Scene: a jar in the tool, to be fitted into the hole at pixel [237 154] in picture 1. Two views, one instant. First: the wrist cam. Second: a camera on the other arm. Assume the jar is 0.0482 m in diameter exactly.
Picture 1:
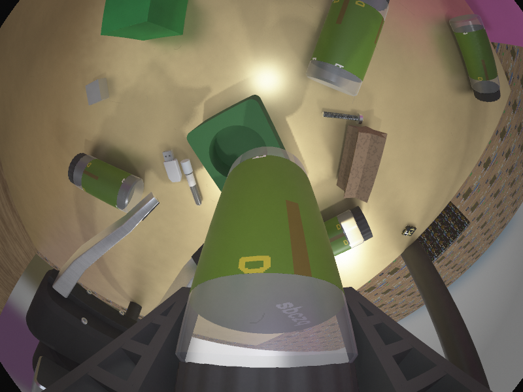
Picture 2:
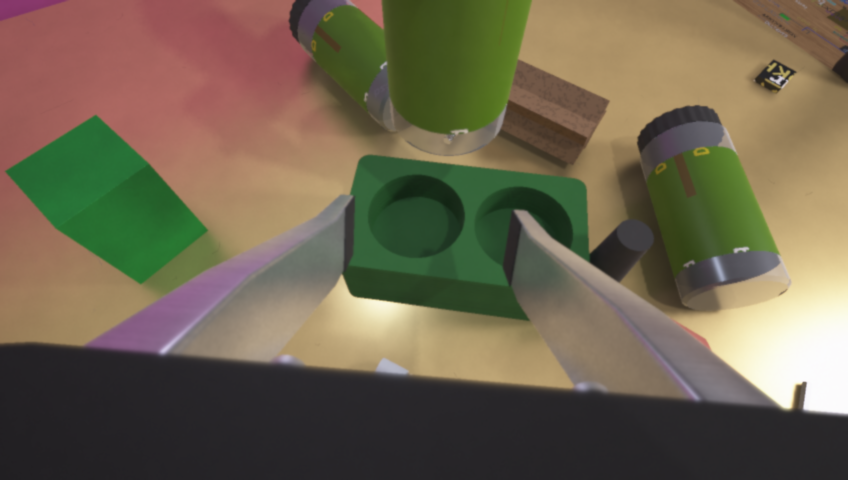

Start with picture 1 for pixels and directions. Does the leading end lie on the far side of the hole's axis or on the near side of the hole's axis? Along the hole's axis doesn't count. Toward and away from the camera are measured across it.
near side
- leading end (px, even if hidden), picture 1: [267, 182]
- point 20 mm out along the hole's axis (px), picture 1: [234, 164]
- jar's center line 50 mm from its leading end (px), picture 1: [267, 245]
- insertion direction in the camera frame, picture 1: [0.00, -0.55, 0.83]
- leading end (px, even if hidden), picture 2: [446, 114]
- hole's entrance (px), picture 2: [416, 214]
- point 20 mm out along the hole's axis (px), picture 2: [416, 192]
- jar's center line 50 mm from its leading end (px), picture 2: [455, 5]
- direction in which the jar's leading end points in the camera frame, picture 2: [0.00, 0.45, 0.89]
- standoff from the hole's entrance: 48.7 mm
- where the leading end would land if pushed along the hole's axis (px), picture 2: [441, 180]
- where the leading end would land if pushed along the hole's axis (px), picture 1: [267, 153]
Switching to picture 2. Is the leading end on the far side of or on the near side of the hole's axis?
far side
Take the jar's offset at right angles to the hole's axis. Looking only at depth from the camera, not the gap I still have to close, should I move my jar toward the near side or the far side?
Toward the near side.
